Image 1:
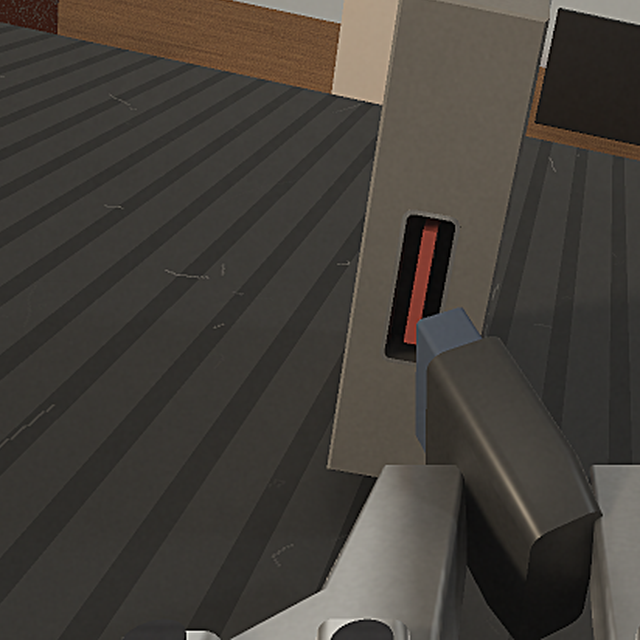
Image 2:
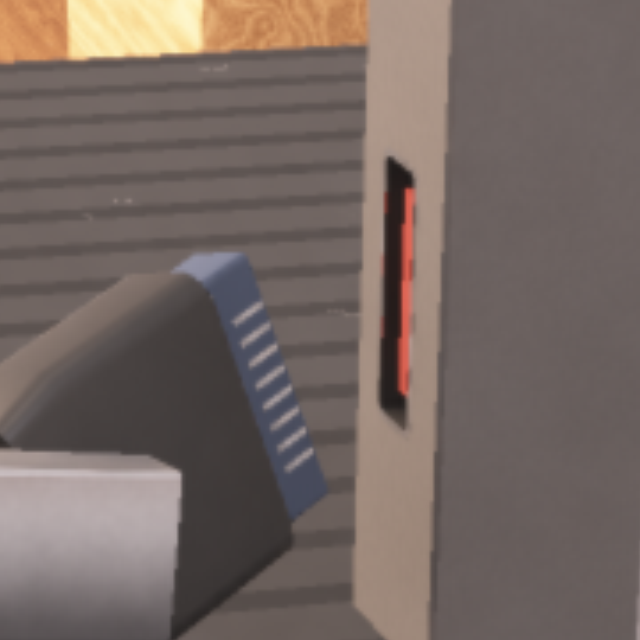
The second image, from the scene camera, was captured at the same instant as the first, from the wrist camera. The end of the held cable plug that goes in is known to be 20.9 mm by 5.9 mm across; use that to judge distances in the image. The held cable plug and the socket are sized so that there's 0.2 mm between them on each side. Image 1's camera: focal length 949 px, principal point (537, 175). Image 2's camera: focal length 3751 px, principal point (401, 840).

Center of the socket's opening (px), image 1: (419, 291)
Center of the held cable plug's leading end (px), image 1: (437, 373)
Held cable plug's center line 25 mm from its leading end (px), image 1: (536, 543)
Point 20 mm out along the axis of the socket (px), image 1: (396, 370)
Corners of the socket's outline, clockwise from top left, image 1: (407, 212), (456, 222), (429, 365), (383, 356)
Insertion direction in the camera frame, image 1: [0.01, -0.32, 0.95]
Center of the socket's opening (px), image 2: (396, 294)
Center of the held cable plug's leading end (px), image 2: (262, 374)
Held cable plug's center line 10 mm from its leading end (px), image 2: (183, 433)
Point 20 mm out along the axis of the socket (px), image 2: (156, 317)
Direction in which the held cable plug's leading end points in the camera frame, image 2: [0.58, -0.53, 0.62]
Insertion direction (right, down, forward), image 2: [0.93, -0.14, 0.33]
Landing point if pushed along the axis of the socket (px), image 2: (416, 359)
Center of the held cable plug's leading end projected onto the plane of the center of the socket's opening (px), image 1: (448, 323)

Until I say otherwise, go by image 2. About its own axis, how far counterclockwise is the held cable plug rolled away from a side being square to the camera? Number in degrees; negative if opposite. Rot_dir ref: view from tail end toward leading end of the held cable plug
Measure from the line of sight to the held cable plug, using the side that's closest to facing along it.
-25

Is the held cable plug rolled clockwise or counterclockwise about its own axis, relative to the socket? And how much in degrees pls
Counterclockwise, 11°

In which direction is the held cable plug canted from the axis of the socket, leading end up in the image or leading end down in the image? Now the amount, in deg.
Up, 22°

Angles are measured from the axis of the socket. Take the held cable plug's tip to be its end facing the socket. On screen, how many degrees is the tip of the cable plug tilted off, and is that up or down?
22°, up

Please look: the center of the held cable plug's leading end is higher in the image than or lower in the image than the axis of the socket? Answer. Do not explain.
Lower

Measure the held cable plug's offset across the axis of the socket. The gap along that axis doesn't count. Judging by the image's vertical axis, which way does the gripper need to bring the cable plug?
Up

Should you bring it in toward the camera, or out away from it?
Out away from it

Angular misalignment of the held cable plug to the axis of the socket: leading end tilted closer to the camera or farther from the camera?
Farther

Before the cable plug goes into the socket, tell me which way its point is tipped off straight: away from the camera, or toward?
Away
